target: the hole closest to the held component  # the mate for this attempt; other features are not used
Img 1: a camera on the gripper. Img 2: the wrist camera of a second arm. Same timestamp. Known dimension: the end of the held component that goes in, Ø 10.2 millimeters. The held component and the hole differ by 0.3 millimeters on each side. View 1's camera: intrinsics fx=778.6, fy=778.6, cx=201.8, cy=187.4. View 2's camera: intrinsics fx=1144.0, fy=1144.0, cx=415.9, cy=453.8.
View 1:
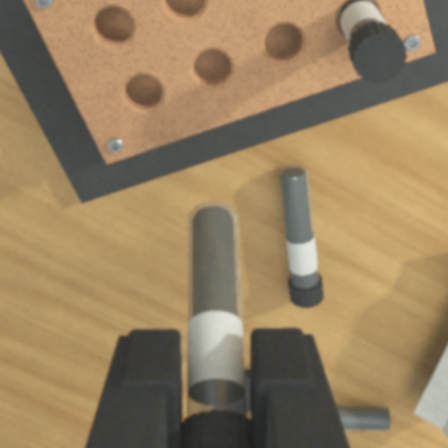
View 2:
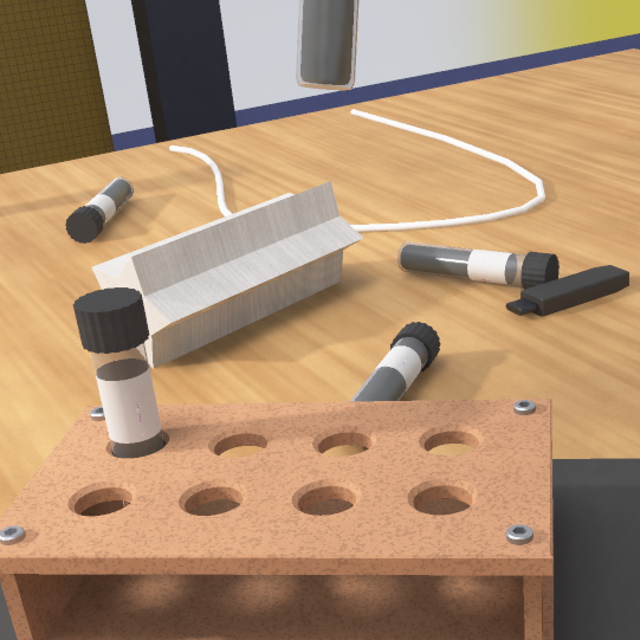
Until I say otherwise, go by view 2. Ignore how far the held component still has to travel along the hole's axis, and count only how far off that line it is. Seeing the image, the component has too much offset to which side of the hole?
The right

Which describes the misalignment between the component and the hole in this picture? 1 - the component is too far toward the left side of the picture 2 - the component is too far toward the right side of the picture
2

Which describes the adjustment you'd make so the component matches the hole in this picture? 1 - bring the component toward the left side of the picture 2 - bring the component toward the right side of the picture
1

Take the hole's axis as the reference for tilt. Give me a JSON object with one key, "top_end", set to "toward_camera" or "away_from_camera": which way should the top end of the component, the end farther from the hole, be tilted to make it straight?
{"top_end": "toward_camera"}

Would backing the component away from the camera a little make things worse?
Yes

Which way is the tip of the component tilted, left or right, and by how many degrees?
Left, 9 degrees

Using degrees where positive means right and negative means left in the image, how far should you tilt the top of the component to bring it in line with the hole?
-9°

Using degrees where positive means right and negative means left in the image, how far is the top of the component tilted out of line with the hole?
9°
